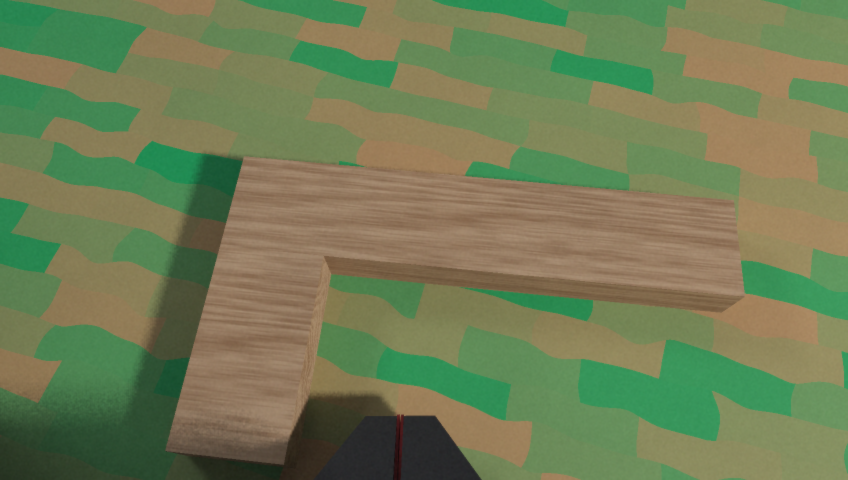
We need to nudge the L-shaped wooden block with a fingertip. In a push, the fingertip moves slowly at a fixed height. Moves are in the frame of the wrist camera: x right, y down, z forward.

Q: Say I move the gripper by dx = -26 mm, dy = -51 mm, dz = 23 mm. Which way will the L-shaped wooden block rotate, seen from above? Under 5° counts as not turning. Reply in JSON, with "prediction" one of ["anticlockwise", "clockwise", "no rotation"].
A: {"prediction": "clockwise"}

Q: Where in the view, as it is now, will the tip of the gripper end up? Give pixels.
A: [309, 223]

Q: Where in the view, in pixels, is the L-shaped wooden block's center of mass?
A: [421, 264]
